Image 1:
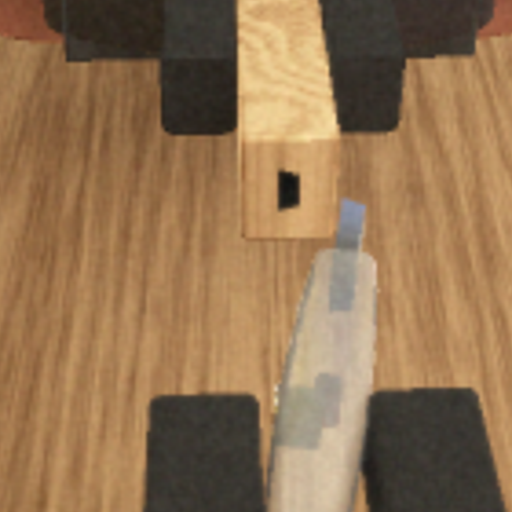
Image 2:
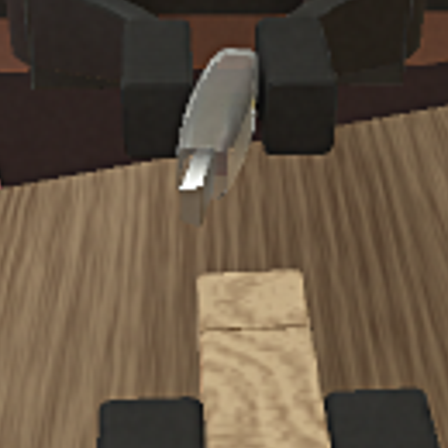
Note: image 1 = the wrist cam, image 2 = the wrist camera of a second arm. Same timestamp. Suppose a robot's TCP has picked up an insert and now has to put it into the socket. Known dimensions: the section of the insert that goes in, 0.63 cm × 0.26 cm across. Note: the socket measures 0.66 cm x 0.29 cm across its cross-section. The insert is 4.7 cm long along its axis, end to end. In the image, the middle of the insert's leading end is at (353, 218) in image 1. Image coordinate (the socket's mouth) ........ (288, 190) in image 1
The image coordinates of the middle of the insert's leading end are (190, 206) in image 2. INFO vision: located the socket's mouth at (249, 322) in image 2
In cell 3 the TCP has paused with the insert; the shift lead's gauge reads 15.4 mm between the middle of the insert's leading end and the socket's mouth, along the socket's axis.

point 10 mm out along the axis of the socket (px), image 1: (293, 237)
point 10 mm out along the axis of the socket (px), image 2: (243, 271)
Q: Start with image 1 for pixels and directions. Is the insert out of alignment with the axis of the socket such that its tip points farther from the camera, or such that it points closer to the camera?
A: closer
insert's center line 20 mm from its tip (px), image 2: (213, 141)
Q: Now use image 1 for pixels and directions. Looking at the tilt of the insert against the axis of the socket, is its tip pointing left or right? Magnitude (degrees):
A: 12° right
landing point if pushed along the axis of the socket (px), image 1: (342, 146)
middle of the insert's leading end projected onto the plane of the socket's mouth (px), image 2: (194, 281)
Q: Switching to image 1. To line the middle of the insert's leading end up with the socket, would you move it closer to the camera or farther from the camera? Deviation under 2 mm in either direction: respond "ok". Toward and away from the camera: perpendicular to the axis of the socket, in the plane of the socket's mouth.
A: farther
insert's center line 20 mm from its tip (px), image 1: (333, 346)
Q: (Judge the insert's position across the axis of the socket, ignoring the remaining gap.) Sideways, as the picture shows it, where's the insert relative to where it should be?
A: Too far right
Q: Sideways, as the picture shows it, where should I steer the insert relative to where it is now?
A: Further left
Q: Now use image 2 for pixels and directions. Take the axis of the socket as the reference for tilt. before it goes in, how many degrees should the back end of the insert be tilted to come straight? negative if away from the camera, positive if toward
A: +8°
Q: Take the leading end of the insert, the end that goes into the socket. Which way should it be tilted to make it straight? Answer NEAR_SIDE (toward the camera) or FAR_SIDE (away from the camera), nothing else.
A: FAR_SIDE
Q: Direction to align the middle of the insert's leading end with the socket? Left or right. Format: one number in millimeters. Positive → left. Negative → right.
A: -6.2
